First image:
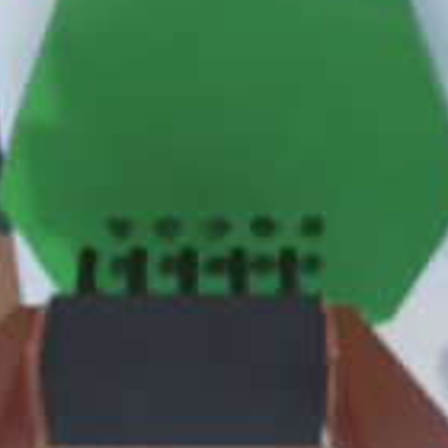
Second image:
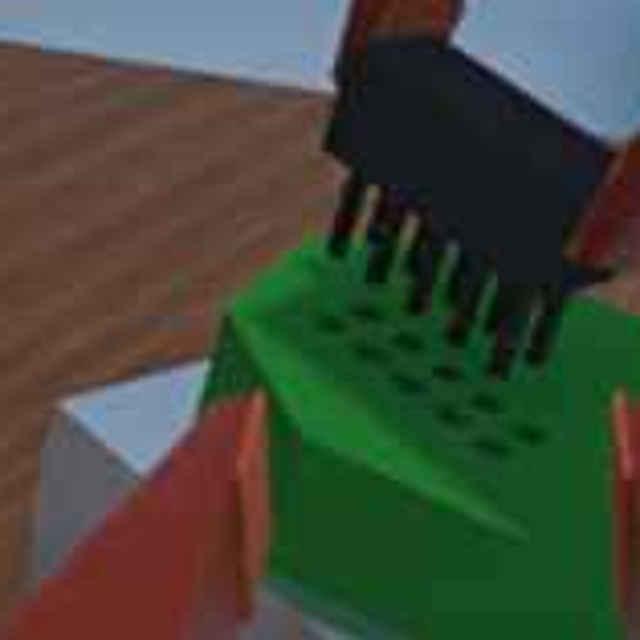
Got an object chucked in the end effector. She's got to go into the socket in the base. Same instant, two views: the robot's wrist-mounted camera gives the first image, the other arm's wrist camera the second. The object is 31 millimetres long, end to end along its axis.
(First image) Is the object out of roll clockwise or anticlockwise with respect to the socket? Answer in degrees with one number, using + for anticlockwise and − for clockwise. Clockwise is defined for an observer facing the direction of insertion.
-0.6
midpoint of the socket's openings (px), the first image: (215, 248)
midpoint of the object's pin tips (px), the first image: (188, 273)
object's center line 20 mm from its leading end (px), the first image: (186, 357)
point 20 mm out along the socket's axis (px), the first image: (215, 326)
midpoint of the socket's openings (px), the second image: (429, 376)
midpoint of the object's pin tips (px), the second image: (432, 305)
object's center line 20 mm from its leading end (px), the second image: (476, 180)
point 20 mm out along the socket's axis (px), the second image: (472, 254)
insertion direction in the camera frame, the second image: [-0.31, 0.82, 0.48]
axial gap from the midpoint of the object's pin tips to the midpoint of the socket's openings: 8.7 mm
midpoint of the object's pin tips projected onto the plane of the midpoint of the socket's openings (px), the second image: (414, 357)
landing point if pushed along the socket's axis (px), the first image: (189, 240)
